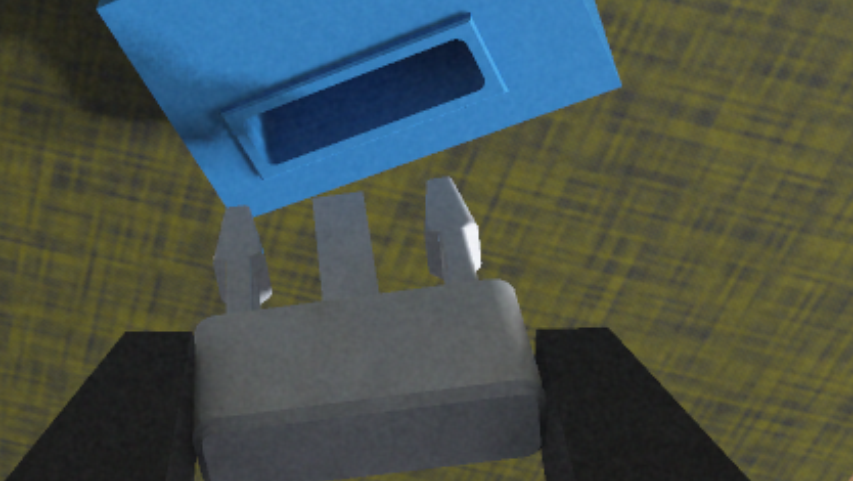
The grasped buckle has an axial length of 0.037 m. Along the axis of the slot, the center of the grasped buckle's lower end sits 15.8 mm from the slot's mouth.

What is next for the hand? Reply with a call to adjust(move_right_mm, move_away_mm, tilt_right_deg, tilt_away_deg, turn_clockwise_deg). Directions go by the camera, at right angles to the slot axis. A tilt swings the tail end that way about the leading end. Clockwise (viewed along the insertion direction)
adjust(2.6, -6.2, -5, 2, -18)

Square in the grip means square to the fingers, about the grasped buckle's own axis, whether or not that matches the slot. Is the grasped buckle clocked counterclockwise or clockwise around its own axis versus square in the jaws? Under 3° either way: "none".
Counterclockwise
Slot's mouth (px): (361, 104)
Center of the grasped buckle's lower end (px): (341, 216)
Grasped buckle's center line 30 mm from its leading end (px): (364, 396)
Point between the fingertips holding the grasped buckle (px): (363, 360)
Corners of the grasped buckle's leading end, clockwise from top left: (224, 207), (451, 176), (456, 225), (234, 255)
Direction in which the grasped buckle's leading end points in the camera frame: [0.00, -0.48, 0.88]
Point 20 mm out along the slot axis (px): (362, 199)
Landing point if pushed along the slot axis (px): (342, 141)
